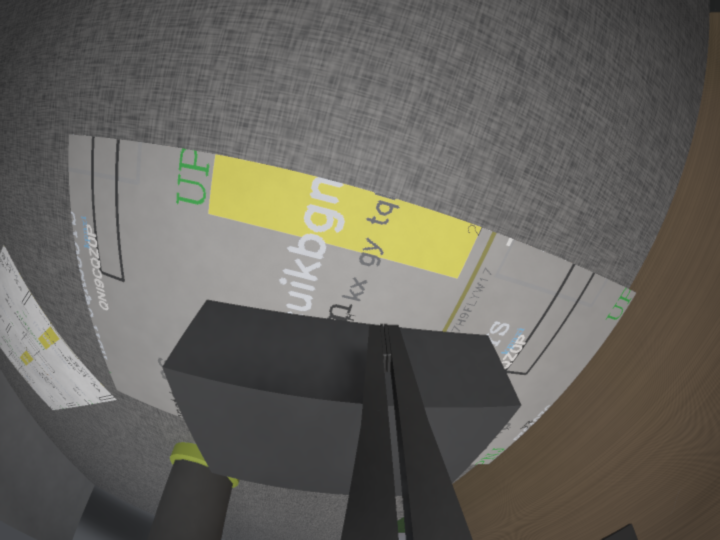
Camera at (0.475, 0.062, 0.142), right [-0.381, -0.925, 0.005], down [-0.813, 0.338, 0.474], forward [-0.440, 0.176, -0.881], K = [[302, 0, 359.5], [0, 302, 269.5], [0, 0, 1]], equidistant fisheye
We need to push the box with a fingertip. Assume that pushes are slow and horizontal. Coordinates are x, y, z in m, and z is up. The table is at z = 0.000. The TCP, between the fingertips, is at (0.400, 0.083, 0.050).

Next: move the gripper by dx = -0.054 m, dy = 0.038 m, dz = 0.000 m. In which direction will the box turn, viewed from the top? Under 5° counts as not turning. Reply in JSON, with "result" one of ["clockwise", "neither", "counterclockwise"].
{"result": "neither"}

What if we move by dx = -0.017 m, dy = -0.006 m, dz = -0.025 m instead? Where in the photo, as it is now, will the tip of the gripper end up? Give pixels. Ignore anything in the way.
(403, 319)
